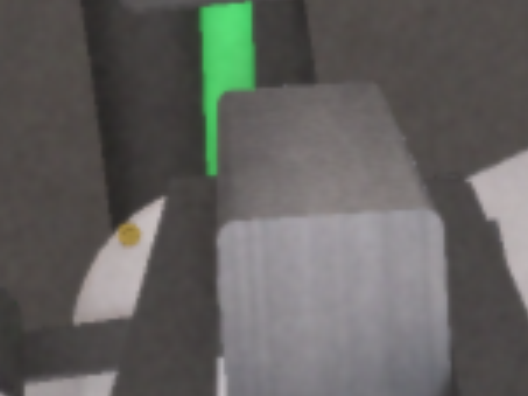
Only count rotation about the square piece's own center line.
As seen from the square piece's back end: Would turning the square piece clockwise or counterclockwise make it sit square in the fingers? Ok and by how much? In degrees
4° clockwise
